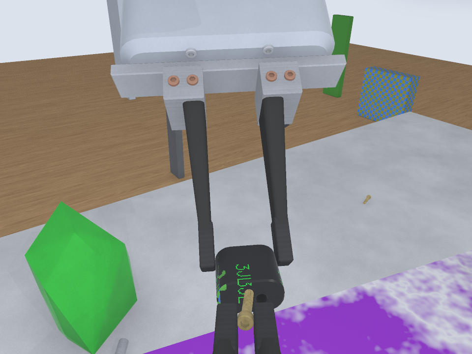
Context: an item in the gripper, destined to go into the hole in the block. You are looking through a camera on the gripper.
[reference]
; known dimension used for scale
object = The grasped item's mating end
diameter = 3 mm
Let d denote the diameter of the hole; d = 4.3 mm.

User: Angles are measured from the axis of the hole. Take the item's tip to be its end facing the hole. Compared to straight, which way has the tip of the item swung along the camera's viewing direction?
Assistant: Away from the camera
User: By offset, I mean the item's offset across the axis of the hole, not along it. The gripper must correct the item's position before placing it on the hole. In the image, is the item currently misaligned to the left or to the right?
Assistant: To the left
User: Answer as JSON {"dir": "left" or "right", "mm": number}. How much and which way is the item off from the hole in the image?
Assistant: {"dir": "left", "mm": 3.8}
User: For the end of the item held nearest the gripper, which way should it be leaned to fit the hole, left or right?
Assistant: right
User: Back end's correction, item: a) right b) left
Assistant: a
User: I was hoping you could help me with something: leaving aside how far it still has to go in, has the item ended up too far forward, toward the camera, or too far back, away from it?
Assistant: forward
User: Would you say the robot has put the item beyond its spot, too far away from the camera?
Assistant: No
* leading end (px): (249, 293)
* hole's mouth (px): (261, 299)
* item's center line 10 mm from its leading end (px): (246, 310)
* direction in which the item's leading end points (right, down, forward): [0.10, -0.19, 0.98]
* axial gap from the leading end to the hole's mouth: 7.9 mm
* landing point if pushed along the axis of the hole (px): (246, 276)
